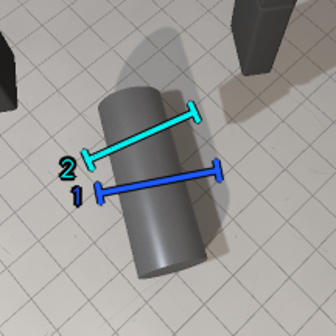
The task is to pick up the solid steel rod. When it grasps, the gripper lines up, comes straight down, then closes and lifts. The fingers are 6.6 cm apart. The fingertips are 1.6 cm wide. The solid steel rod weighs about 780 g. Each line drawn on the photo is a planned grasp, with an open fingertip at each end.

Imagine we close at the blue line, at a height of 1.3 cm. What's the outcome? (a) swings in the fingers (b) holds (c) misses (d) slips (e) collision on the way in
b
